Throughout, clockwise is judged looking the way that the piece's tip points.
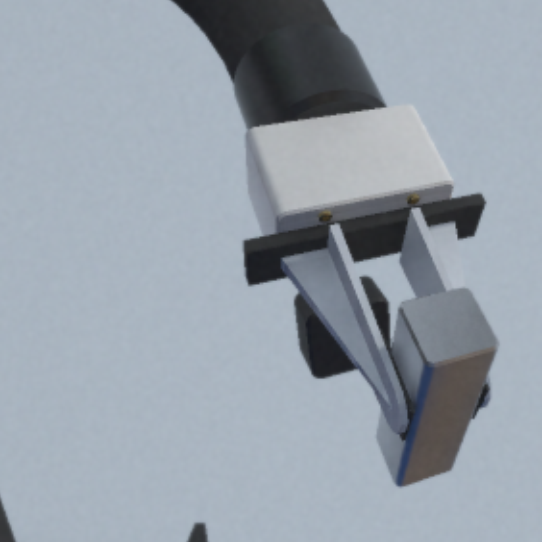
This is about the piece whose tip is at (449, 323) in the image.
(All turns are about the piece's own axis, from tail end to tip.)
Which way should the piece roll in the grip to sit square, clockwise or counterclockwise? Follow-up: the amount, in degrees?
0°
